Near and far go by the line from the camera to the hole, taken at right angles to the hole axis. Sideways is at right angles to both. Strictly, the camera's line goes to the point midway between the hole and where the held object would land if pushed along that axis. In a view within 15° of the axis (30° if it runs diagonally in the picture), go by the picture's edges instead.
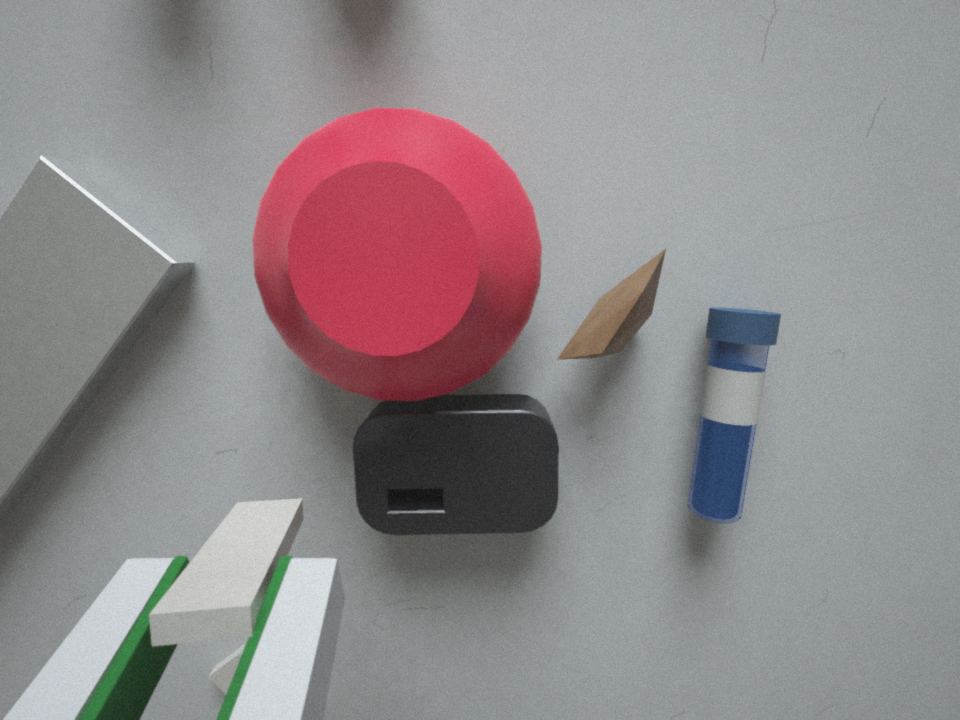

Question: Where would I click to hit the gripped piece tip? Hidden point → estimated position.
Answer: [270, 511]
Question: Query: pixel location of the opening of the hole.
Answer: [415, 500]
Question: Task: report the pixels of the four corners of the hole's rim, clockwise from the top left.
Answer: [386, 490], [442, 489], [443, 510], [388, 511]
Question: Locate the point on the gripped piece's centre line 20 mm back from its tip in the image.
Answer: [242, 557]
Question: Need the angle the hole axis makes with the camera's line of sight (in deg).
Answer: 26°
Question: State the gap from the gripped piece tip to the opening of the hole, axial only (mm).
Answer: 23 mm
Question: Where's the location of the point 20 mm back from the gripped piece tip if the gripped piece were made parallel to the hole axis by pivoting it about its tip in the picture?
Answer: [224, 564]
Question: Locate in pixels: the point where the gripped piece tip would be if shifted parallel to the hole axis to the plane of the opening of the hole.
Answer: [307, 468]
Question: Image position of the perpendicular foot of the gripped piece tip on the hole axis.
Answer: [400, 548]
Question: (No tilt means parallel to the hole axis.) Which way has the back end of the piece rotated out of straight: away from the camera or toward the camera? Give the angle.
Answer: Toward the camera, 7°
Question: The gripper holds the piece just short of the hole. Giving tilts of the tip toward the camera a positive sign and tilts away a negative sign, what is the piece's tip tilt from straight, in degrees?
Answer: -7°
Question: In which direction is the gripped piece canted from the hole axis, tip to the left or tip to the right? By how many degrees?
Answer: left, 6°
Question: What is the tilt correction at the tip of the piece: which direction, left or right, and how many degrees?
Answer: Right, 6°
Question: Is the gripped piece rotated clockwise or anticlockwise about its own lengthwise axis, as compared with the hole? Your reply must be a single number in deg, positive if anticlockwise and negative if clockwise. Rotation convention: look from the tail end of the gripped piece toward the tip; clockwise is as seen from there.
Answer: -1
